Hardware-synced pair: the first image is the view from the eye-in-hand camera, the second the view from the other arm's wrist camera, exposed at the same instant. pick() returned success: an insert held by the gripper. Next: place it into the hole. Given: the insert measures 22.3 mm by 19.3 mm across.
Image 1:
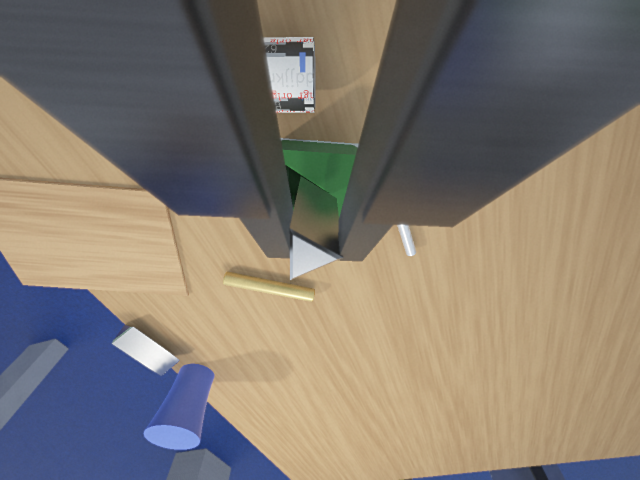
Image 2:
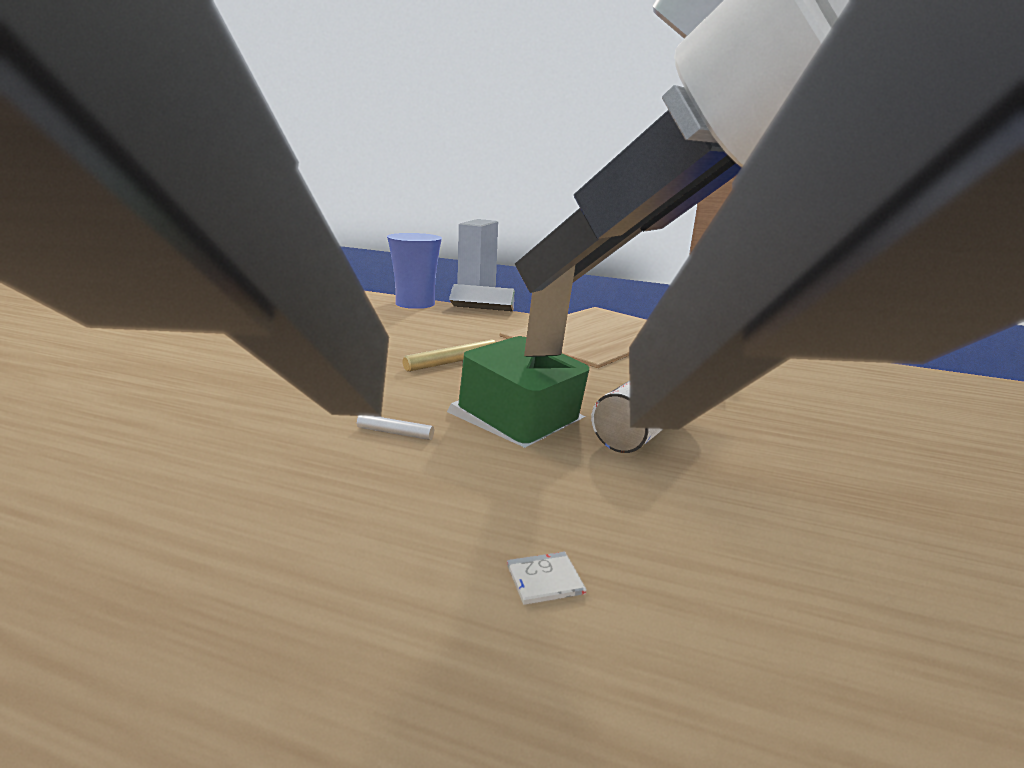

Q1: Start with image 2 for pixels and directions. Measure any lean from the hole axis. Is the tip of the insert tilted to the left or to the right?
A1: The tip is tilted to the right.

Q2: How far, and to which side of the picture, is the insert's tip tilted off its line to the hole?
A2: 2° to the right

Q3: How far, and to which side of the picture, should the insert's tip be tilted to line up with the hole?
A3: 2° to the left

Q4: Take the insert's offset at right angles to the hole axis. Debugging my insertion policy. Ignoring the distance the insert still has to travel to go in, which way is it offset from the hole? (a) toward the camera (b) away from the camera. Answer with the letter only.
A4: a

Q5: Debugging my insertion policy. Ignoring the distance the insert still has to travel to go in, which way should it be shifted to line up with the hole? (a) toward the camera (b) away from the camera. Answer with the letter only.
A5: b

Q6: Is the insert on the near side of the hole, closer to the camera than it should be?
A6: Yes

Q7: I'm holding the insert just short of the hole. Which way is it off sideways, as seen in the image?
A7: Left.
